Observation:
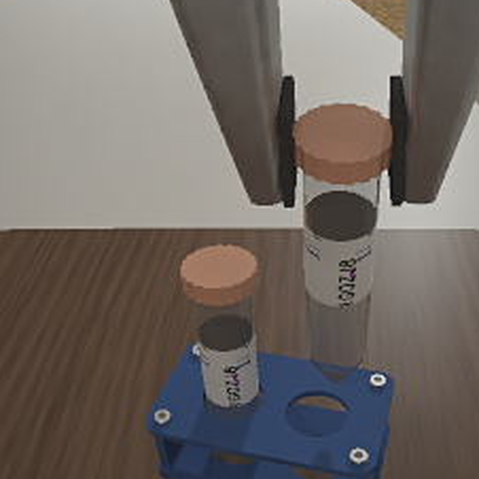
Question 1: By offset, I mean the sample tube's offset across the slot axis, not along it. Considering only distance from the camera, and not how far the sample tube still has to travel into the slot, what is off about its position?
It is too far from the camera
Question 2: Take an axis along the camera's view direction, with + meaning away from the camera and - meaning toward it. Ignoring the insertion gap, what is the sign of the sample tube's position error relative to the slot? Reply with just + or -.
+
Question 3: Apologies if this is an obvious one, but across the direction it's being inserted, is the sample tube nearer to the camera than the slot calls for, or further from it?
further
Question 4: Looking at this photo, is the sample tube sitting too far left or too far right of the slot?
It's sitting too far right.
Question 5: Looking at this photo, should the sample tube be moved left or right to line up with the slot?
It should be moved left.
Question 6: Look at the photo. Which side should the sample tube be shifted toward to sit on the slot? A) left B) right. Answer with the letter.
A
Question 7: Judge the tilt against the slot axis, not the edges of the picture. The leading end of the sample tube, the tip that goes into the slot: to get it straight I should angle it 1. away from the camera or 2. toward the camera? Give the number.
2
